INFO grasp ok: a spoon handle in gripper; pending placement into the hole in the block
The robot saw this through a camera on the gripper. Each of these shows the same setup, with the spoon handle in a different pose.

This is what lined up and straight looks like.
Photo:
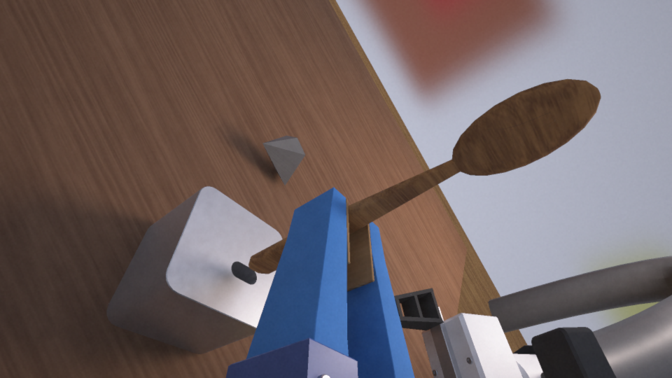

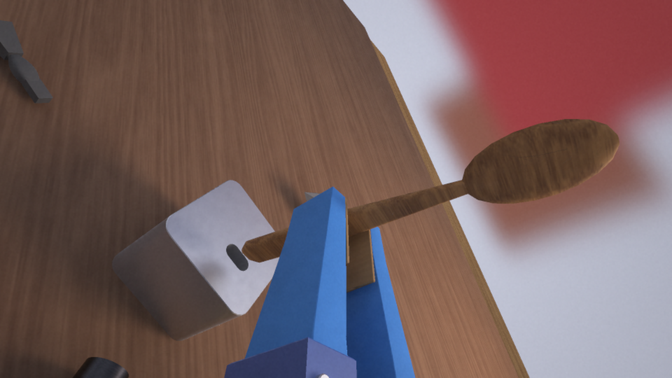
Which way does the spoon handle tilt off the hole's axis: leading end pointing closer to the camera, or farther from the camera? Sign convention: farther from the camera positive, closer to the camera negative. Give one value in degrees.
0

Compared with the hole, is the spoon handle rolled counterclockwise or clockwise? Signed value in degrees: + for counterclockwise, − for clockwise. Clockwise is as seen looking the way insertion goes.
18
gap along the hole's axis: 11.9 mm

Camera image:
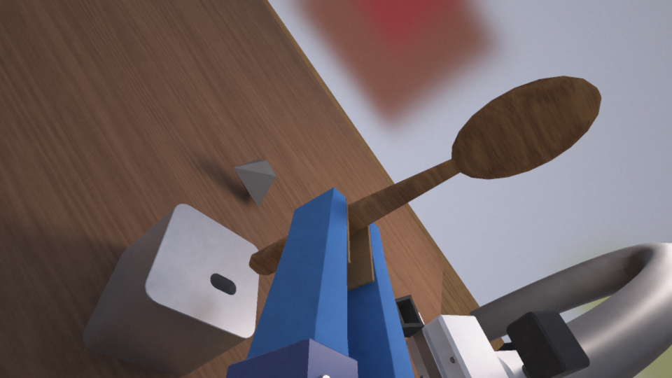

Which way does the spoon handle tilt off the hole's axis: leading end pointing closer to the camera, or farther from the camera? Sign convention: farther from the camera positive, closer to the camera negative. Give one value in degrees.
7

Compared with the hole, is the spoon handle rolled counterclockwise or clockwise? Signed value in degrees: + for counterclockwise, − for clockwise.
-13
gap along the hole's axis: 19.3 mm

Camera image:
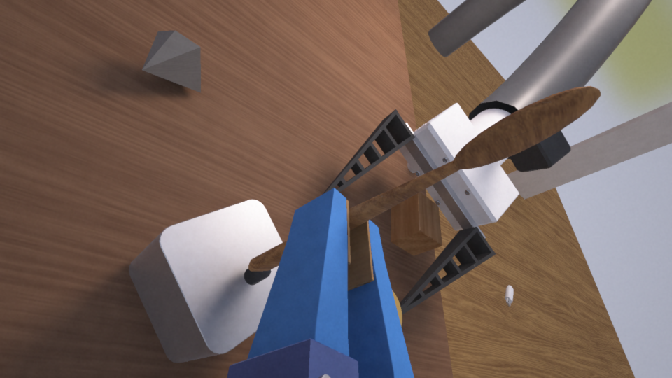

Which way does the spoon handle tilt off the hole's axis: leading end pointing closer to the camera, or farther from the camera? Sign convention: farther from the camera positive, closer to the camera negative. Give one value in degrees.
-14

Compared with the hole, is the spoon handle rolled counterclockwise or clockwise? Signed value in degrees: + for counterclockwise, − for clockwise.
-22
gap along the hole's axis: 3.6 mm

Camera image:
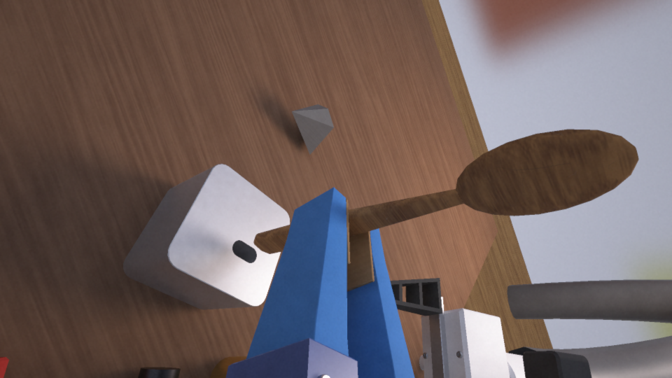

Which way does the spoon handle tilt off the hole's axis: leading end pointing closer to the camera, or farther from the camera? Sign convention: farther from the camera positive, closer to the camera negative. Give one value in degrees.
1

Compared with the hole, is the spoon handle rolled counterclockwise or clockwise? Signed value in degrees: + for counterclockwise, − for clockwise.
-9
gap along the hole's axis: 10.2 mm

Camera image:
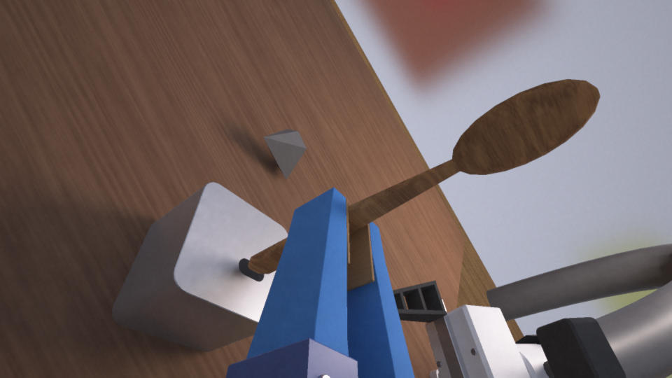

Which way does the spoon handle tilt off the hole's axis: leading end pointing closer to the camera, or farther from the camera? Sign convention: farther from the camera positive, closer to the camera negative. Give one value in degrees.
0

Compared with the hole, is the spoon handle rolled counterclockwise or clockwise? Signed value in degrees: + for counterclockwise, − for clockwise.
0
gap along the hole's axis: 1.9 mm

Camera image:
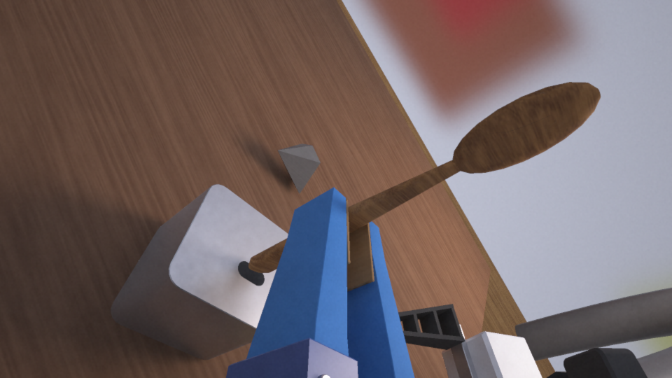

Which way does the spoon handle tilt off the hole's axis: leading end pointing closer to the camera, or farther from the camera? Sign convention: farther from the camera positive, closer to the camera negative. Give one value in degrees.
-1

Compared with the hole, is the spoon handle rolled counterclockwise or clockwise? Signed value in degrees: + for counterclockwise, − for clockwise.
13
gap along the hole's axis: 0.3 mm

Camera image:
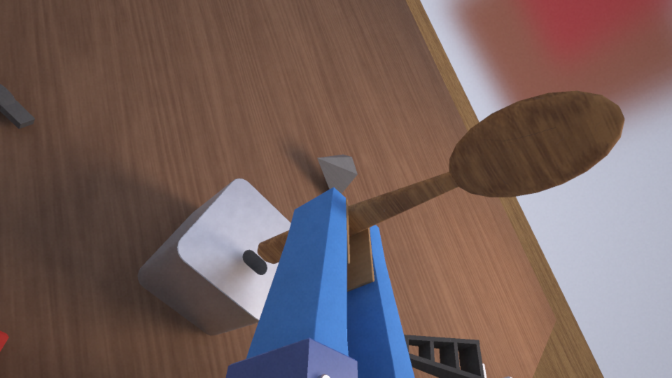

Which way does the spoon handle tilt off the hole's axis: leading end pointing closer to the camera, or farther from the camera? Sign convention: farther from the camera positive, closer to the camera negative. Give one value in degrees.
0

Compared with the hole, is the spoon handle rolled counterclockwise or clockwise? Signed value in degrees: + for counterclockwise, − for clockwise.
-3
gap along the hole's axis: 6.4 mm
